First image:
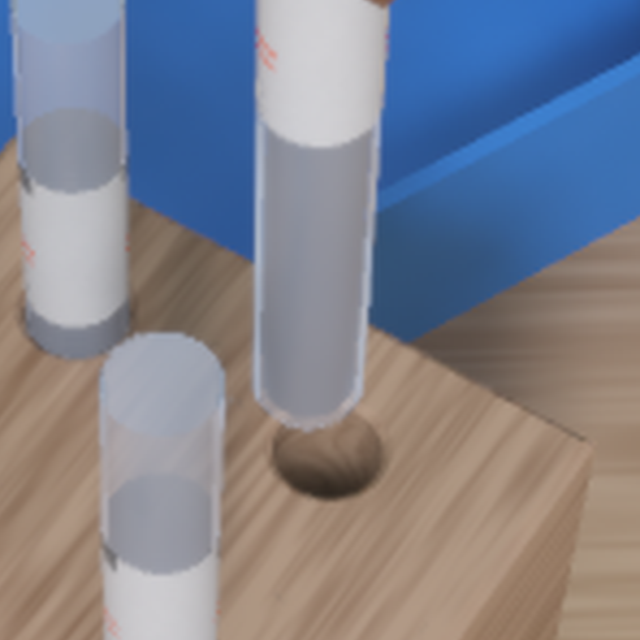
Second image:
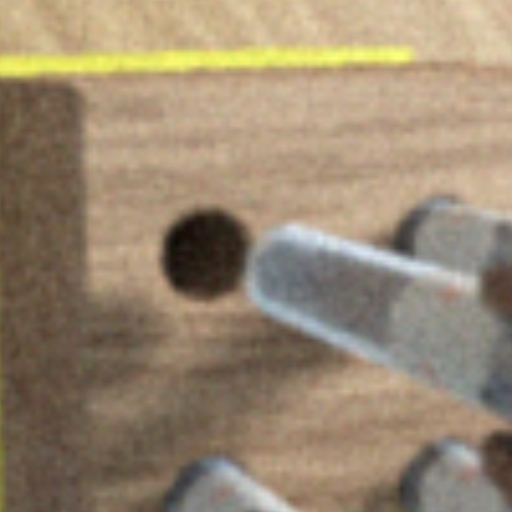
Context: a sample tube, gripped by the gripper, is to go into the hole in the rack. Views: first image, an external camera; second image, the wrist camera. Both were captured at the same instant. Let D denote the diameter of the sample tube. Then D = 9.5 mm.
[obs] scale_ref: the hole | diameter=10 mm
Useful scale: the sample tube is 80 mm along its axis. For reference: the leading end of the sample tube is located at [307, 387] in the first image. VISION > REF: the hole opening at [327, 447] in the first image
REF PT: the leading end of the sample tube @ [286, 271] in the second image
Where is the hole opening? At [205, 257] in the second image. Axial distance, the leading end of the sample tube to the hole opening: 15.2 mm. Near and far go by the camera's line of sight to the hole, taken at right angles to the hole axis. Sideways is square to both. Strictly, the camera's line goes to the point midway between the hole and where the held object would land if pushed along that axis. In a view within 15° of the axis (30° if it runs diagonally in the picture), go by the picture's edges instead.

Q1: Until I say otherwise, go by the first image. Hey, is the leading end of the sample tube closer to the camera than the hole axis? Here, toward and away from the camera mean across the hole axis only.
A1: Yes
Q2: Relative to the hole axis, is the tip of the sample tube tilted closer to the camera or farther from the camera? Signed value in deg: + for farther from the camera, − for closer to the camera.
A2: 1
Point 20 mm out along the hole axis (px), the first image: [338, 320]
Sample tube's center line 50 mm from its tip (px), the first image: [323, 13]
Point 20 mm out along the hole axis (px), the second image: [258, 278]
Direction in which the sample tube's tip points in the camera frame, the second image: [-0.23, -0.01, 0.97]
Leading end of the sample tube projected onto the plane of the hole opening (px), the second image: [244, 255]
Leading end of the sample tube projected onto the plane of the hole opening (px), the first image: [300, 481]
